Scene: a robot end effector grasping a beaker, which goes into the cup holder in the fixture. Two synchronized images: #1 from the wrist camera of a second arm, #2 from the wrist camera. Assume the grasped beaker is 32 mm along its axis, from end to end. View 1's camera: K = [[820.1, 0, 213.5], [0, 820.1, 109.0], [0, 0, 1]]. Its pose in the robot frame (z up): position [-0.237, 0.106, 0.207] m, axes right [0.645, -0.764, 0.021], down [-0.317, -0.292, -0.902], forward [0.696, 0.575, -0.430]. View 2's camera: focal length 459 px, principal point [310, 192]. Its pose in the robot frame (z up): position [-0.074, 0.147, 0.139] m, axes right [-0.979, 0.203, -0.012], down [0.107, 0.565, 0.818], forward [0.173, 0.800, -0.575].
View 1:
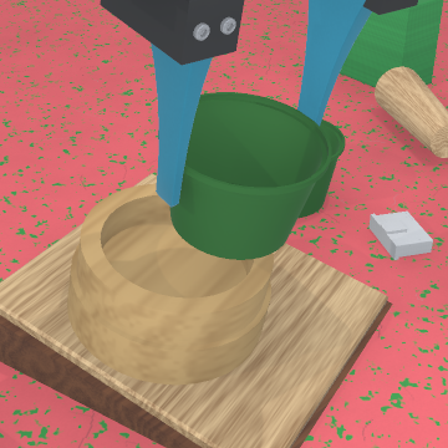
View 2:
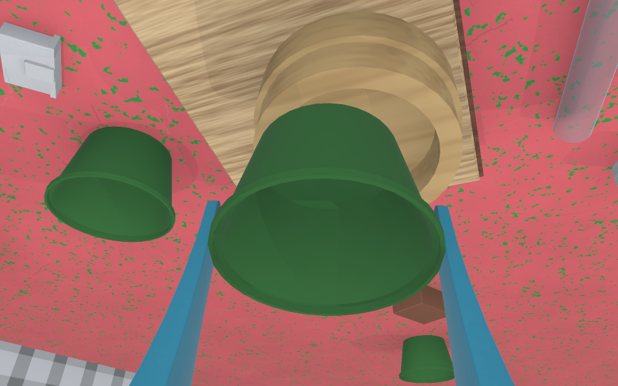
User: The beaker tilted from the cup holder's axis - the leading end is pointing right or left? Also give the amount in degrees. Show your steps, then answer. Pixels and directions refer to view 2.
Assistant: Leading end at [327, 161]
30 mm back along its center line: [325, 249]
If it were straight, that would be at [321, 248]
The difference has a component of 4.2 px right
At about 4.3 px/mm, that's 4.2 / 4.3 = 1.0 mm
Its rear end leans asin(1.0 / 30) = 2° that way, so its leading end points left
So: 2 degrees left
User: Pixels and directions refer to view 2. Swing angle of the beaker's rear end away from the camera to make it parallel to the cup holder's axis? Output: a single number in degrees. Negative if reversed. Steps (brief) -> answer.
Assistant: Leading end at [327, 161]
30 mm back along its center line: [325, 249]
If it were straight, that would be at [321, 248]
The difference has a component of 1.4 px farther from the camera
At about 2.63 px/mm, that's 1.4 / 2.63 = 0.5 mm
Its rear end leans asin(0.5 / 30) = 1° that way, so its leading end points closer to the camera
So: -1
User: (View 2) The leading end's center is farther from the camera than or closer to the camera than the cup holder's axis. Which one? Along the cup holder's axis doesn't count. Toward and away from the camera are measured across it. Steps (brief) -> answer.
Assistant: View 2: leading end at [327, 161], cup holder at [355, 159]
View 1: leading end at [230, 218], cup holder at [178, 242]
Let g be the gap along the axis, d the offset away from view 2's camera, and s the offset to the right in view 2
s ≈ -8.4 mm
In view 2 it looks 0.8 mm out along the axis: 0.66 g + 0.75 d + 0.03 s = 0.8
In view 1 it looks 15.4 mm across the axis (right is positive): -0.7 d - 0.72 s = 15.4
Solving: g = 16.8 mm, d = -13.4 mm
So: Closer
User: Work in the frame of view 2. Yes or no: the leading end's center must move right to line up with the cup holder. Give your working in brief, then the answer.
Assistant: Leading end at [327, 161], cup holder at [355, 159]
Gap along the axis ≈ 16.8 mm
Pushed straight in, it lands at [329, 124]
Its miss has a component of 26.8 px left
Scale that way ≈ 3.2 px/mm
Offset = 26.8 / 3.2 = 8.4 mm
So: Yes
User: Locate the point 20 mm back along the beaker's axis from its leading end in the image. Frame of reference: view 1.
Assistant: [239, 169]
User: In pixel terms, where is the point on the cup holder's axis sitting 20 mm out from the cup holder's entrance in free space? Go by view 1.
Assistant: [187, 195]
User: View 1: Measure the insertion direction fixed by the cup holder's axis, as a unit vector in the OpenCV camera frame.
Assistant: [-0.17, 0.85, 0.50]
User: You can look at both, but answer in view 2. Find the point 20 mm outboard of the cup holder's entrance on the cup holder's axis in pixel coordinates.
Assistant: [355, 204]
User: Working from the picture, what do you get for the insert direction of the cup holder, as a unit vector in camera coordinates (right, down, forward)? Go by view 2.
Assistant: [0.07, -0.71, 0.70]
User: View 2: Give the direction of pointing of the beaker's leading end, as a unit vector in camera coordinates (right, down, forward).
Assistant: [0.04, -0.73, 0.69]
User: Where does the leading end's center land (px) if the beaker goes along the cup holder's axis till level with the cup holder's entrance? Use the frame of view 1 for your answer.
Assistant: [221, 257]
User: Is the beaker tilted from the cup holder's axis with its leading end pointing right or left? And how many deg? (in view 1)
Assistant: 2 degrees right
